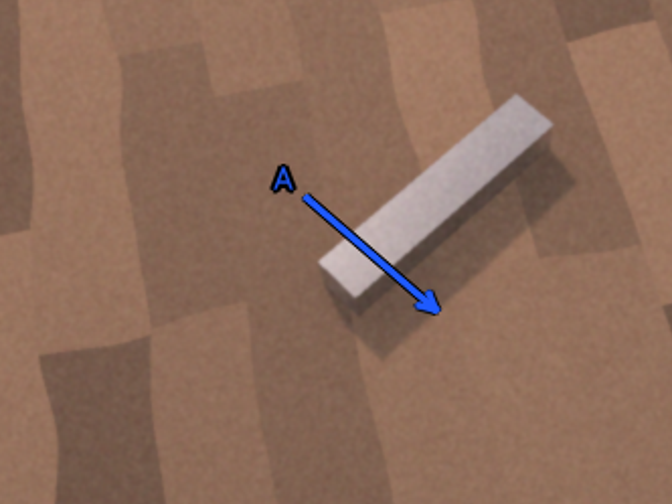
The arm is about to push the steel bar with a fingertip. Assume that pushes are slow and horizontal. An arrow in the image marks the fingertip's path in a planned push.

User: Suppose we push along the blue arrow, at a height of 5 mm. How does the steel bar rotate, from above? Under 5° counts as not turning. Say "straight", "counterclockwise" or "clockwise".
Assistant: counterclockwise
